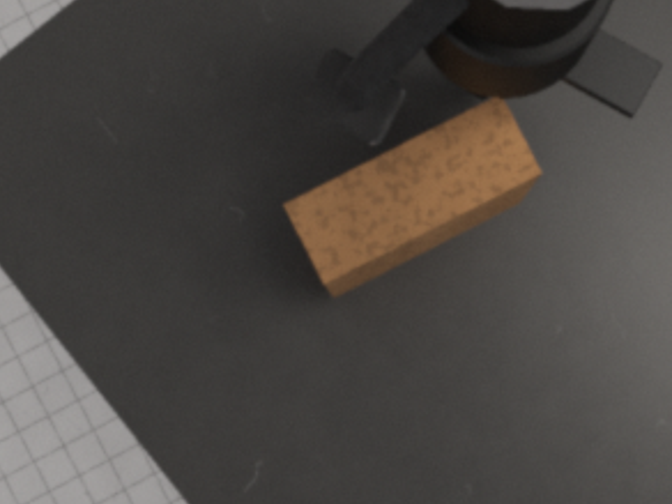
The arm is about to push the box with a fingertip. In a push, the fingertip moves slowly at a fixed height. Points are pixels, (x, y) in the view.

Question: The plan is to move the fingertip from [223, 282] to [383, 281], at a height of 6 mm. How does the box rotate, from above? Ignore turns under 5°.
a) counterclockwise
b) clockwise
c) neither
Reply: a
